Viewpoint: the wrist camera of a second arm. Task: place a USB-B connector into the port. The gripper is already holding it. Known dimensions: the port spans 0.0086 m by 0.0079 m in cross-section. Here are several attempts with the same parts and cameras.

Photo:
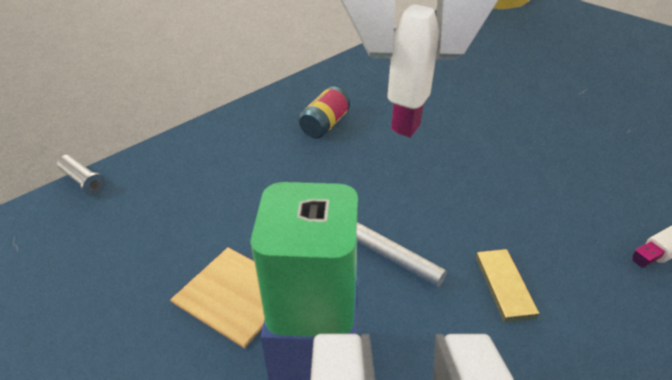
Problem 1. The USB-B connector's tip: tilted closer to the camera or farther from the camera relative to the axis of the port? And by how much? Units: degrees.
3 degrees farther
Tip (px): (405, 128)
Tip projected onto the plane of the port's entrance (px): (400, 175)
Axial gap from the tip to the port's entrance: 19.6 mm

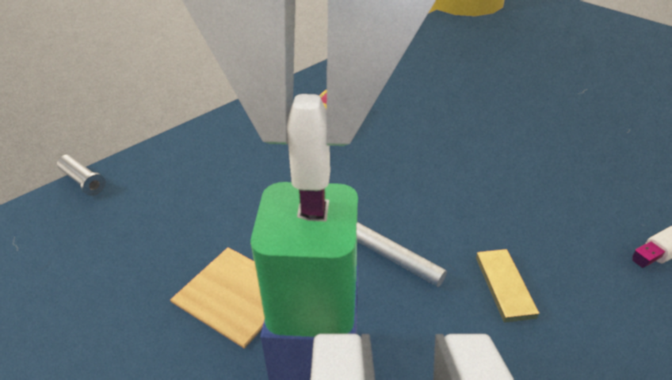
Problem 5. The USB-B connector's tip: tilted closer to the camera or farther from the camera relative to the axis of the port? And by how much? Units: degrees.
0 degrees
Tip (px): (312, 207)
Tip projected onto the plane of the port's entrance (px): (313, 209)
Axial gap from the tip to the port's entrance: 1.2 mm

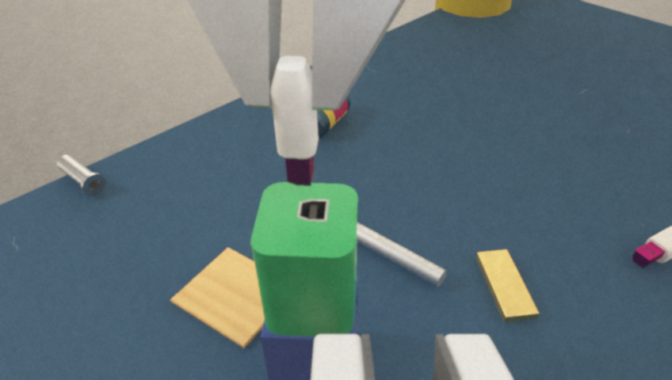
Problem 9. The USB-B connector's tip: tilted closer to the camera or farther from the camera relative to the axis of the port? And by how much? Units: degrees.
2 degrees farther
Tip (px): (300, 177)
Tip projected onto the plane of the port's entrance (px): (303, 207)
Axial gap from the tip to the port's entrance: 12.8 mm

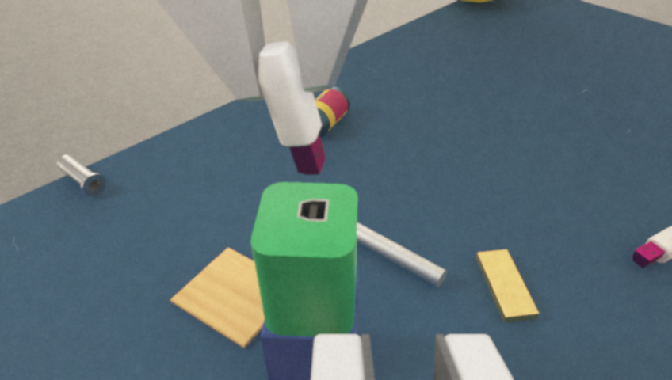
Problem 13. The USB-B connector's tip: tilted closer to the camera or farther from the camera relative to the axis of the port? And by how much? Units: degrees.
2 degrees closer
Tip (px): (311, 166)
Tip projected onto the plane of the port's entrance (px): (313, 206)
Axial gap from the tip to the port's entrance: 16.3 mm

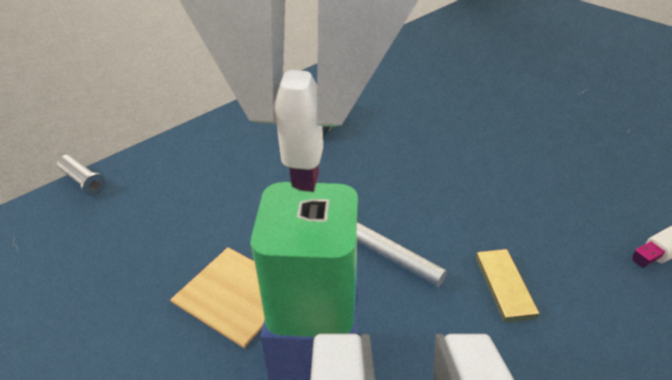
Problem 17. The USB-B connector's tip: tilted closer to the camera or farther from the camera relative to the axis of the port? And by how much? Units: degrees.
9 degrees farther
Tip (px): (304, 181)
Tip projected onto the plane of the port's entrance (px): (306, 208)
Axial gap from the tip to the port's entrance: 11.0 mm

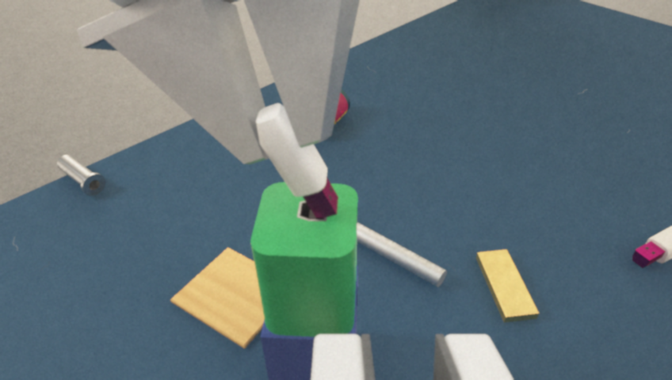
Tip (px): (327, 208)
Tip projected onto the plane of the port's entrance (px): (327, 212)
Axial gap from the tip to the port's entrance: 1.5 mm

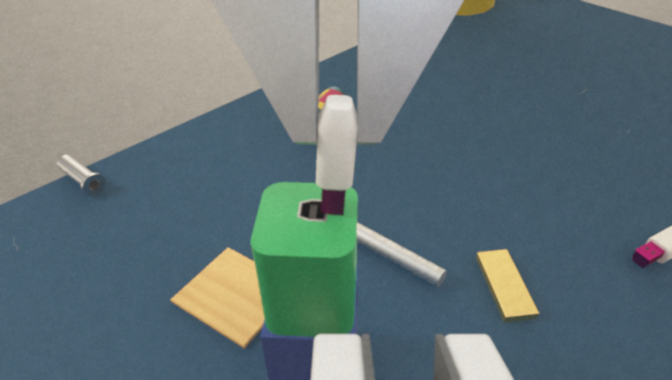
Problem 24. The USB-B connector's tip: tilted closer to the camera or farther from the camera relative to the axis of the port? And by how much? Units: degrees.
0 degrees
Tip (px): (332, 206)
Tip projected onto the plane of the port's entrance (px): (332, 207)
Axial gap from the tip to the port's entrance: 0.4 mm

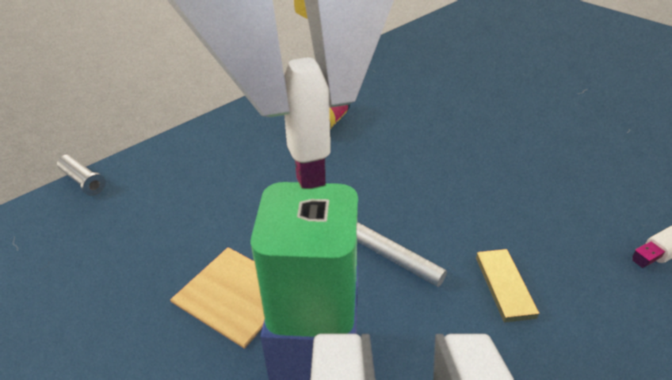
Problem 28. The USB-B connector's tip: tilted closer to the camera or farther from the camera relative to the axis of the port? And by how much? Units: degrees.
0 degrees
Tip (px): (310, 181)
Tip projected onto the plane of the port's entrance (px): (312, 209)
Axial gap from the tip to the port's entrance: 11.9 mm
